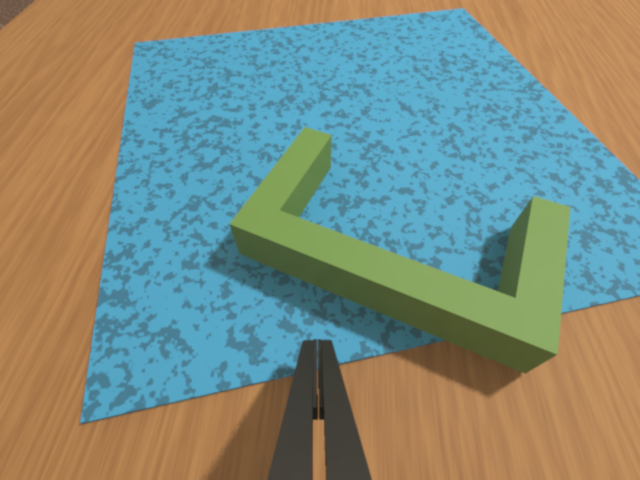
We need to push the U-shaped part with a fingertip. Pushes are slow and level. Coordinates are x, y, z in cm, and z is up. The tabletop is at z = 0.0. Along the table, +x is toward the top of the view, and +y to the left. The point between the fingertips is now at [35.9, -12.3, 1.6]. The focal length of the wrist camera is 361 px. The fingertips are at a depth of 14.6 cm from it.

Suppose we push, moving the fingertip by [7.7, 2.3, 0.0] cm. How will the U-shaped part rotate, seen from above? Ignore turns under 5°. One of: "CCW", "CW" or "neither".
CW

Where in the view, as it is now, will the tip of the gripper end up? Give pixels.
[273, 200]

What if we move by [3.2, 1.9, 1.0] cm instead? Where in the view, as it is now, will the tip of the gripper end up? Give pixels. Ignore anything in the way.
[273, 263]

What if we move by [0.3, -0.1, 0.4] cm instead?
[319, 332]

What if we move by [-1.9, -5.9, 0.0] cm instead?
[473, 394]
